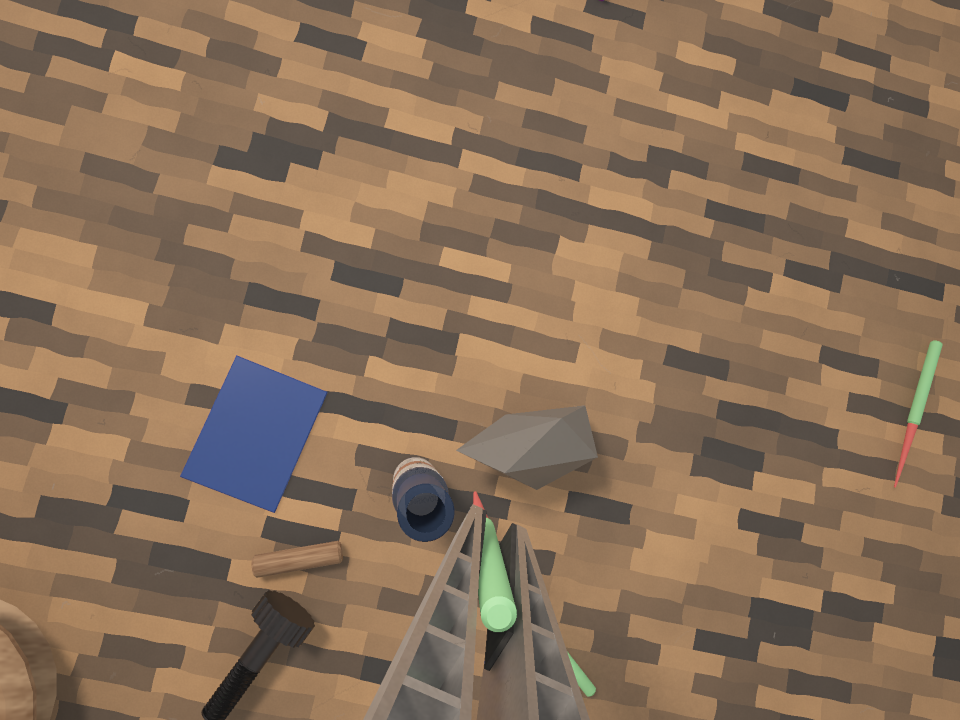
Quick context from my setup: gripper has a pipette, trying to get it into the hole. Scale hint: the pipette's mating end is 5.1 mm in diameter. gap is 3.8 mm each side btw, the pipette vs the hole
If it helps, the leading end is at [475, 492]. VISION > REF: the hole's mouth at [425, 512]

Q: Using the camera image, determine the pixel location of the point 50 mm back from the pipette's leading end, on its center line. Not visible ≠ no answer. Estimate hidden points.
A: [484, 541]

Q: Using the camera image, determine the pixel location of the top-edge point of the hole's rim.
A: [426, 492]

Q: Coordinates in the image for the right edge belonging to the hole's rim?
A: [445, 512]

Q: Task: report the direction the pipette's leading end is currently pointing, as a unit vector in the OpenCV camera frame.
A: [-0.05, -0.02, 1.00]

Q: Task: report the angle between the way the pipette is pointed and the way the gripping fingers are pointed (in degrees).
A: 19°

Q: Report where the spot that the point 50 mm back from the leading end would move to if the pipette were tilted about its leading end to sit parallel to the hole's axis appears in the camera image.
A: [500, 515]

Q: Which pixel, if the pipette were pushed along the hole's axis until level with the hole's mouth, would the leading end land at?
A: [473, 491]

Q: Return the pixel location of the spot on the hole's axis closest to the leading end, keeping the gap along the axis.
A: [426, 514]

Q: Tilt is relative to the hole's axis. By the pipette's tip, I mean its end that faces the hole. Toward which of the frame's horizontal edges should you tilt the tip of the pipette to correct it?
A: Toward the bottom edge

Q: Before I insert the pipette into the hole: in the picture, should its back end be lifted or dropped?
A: Lifted

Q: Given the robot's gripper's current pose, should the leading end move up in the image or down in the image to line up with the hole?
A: Down

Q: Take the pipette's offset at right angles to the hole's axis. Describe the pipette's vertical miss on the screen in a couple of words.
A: Too far up

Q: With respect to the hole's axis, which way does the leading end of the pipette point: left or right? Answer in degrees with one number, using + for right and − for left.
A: 4
